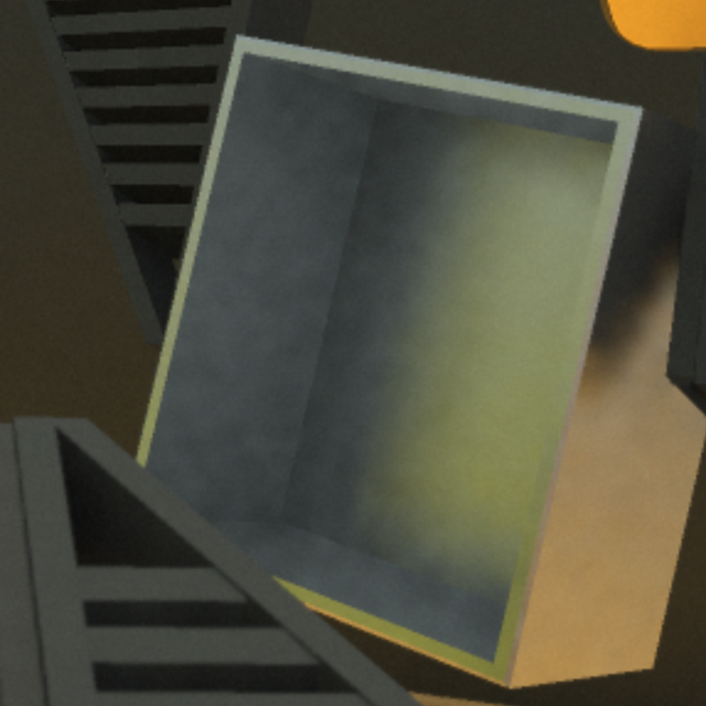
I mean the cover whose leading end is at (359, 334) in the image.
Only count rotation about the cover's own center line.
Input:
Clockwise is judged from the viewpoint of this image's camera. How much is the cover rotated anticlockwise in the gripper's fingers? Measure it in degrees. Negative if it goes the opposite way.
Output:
-11
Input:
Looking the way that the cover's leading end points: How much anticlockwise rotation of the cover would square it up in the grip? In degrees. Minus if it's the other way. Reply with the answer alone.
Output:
-11
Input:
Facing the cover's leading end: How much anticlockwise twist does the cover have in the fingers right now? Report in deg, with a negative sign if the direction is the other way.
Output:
-11
